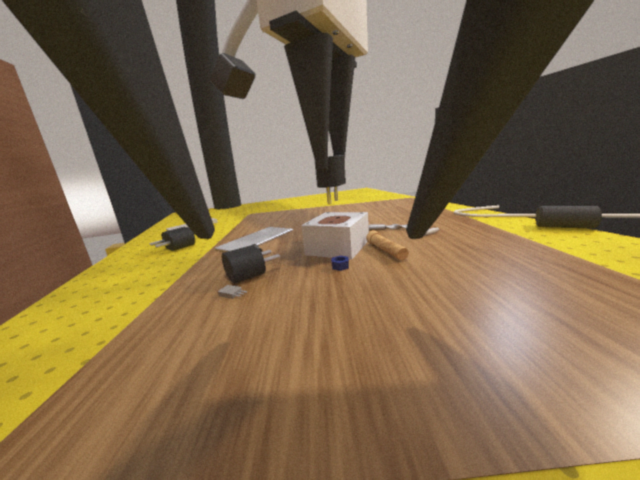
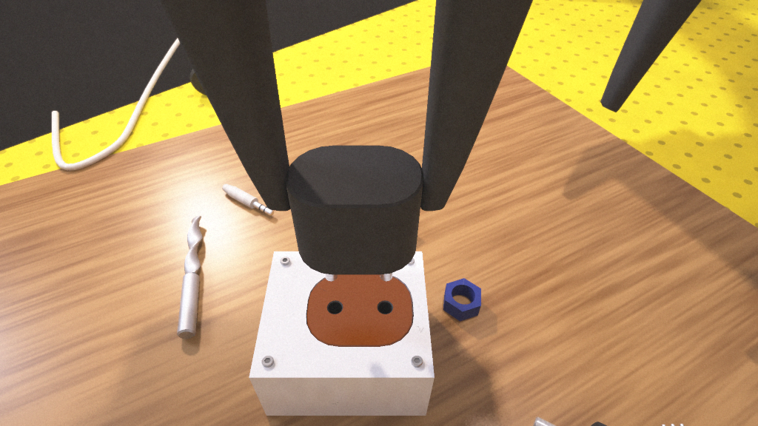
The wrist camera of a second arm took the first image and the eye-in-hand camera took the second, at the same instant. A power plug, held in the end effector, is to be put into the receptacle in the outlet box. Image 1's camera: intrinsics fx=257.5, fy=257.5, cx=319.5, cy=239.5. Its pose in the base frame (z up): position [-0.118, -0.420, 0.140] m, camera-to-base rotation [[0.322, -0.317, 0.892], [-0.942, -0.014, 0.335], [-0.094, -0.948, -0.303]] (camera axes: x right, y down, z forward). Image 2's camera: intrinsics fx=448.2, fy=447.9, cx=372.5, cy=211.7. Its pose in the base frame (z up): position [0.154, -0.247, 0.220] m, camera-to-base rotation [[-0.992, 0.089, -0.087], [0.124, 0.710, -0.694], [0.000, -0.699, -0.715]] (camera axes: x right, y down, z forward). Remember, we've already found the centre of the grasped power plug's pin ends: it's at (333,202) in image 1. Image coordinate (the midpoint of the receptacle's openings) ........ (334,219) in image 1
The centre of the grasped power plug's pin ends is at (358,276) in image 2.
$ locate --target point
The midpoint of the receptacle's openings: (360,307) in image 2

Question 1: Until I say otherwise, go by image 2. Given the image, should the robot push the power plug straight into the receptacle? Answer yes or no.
Yes. It's lined up and straight, so slide it straight in.

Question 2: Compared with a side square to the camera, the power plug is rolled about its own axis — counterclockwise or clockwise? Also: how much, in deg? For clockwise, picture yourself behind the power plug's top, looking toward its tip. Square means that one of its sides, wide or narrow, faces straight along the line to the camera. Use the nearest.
Clockwise, 3°
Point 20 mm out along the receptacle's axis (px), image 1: (332,201)
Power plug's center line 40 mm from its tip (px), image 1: (330,163)
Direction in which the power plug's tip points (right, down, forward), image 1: [0.09, 0.95, 0.30]
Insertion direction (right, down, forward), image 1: [0.09, 0.95, 0.30]
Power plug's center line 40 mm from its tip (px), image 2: (355,193)
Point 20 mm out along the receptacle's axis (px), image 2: (358,275)
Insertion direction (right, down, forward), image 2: [0.00, 0.70, 0.72]
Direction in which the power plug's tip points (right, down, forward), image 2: [0.00, 0.70, 0.72]
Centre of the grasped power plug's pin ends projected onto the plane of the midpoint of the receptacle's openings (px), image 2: (360,307)
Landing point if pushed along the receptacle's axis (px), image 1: (334,219)
